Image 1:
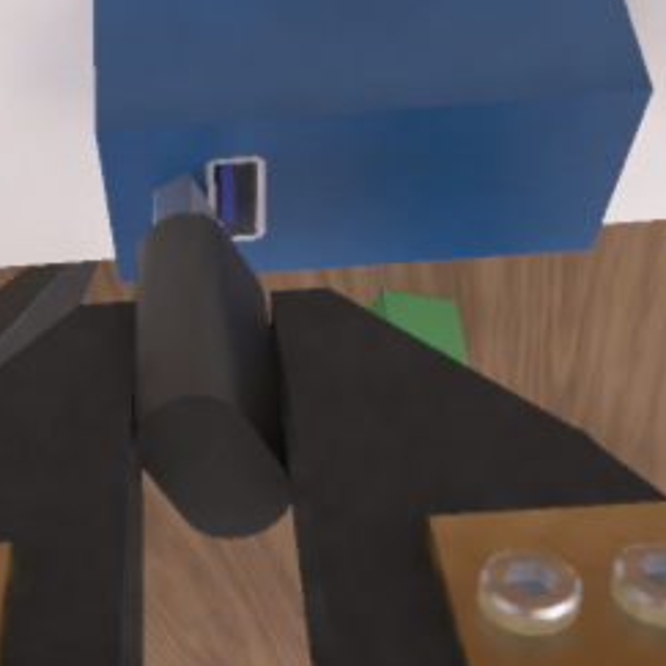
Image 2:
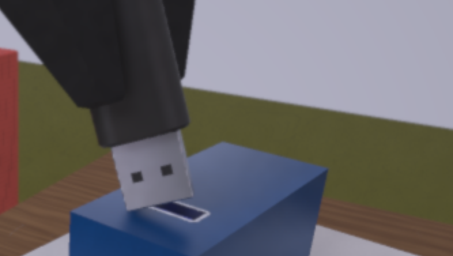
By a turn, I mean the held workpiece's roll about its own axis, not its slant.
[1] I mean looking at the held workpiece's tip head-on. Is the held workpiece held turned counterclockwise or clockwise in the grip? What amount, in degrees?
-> clockwise, 27°

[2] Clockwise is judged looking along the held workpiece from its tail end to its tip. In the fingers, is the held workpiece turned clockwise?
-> no
